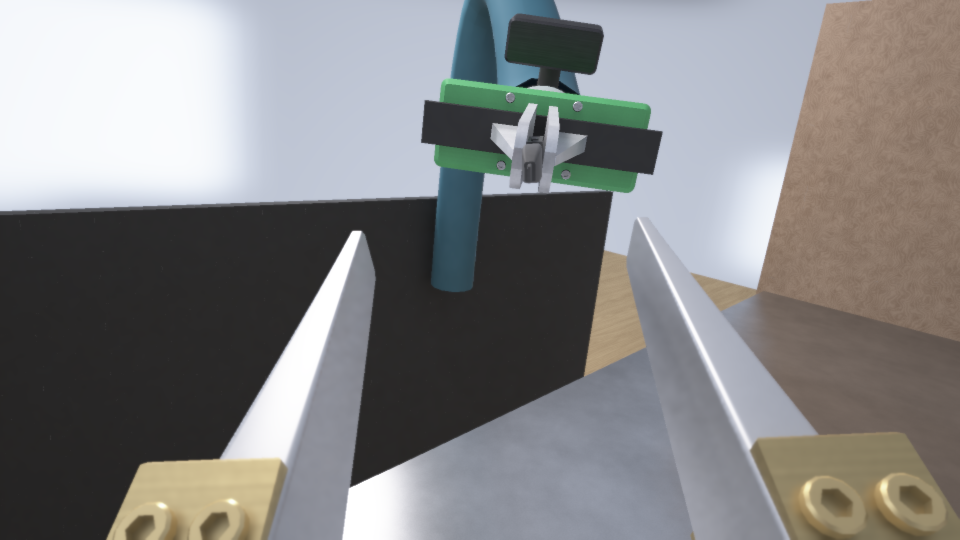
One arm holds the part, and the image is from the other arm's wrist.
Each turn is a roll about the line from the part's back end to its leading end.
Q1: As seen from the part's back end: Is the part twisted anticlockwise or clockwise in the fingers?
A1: Clockwise

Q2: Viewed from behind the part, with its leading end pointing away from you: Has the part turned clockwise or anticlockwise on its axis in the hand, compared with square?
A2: Clockwise

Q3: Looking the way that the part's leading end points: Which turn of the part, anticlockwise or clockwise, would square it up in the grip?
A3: Anticlockwise

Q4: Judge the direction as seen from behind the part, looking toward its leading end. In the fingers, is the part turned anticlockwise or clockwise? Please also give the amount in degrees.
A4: Clockwise, 9.9 deg
